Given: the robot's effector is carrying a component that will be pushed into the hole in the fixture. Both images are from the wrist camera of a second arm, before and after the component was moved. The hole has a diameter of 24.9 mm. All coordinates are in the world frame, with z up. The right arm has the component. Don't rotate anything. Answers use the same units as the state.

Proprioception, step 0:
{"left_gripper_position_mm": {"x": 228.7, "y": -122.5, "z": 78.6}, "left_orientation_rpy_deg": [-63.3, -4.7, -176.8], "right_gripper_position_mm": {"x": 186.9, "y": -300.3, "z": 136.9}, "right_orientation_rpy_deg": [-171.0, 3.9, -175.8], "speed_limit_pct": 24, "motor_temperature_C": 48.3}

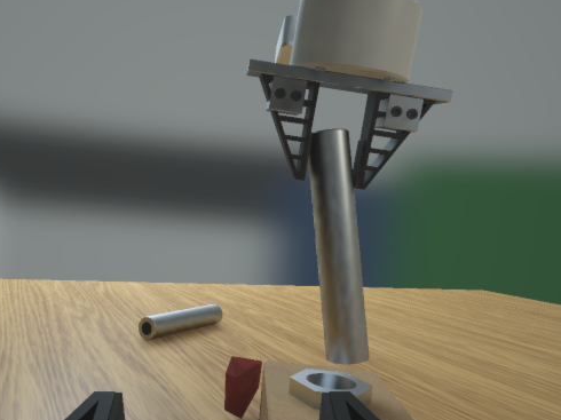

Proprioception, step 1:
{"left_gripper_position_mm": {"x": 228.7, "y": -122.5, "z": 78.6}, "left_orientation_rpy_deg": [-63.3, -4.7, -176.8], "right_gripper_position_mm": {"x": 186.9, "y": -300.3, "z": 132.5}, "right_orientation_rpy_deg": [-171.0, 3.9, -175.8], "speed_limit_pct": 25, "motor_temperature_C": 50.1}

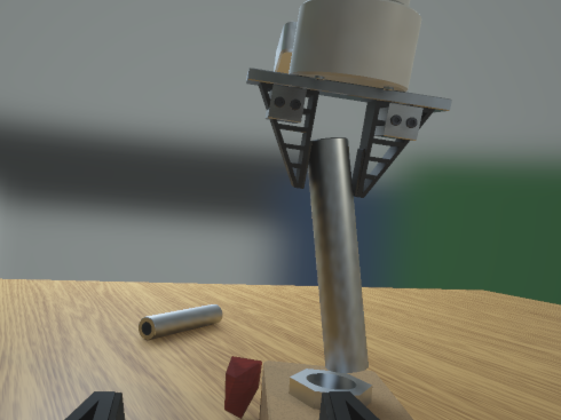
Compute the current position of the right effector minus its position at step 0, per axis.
{"x": 0.0, "y": 0.0, "z": -4.4}

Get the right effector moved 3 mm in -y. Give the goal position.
{"x": 186.9, "y": -303.3, "z": 132.5}
